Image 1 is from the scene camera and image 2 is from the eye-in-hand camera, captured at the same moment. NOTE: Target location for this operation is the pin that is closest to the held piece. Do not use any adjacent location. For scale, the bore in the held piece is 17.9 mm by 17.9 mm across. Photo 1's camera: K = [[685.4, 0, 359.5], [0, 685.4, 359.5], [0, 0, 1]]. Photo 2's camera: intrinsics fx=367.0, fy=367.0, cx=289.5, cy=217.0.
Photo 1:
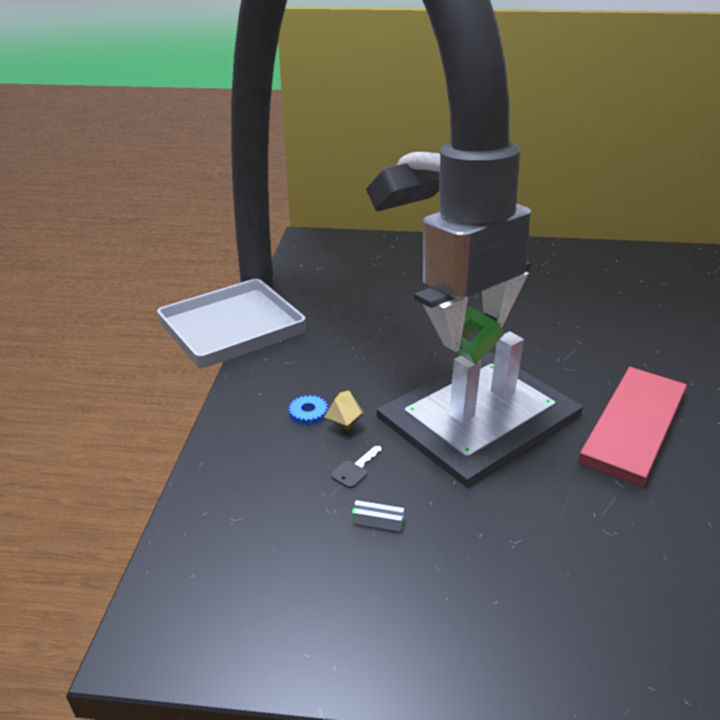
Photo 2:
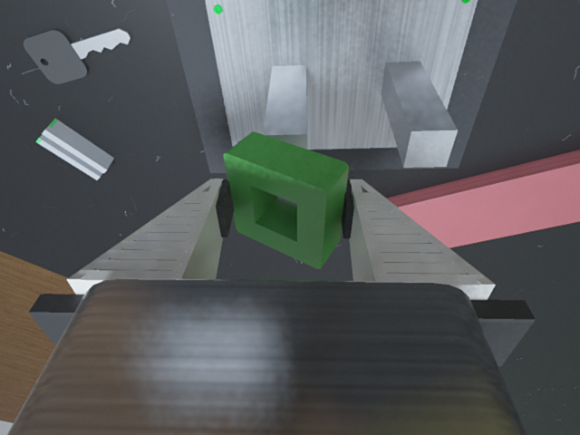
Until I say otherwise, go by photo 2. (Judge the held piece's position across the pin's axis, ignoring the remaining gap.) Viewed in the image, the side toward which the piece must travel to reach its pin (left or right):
Left
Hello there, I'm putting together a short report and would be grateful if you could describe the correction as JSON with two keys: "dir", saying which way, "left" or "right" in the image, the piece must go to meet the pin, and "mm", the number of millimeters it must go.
{"dir": "left", "mm": 4.8}
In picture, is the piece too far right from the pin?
Yes
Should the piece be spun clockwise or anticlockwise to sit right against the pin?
anticlockwise
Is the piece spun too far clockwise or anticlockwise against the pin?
clockwise
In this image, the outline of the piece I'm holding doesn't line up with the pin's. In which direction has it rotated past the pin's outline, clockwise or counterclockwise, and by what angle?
Clockwise, 2°.
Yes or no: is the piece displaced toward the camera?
No
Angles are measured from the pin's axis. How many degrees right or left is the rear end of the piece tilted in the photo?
30° left.
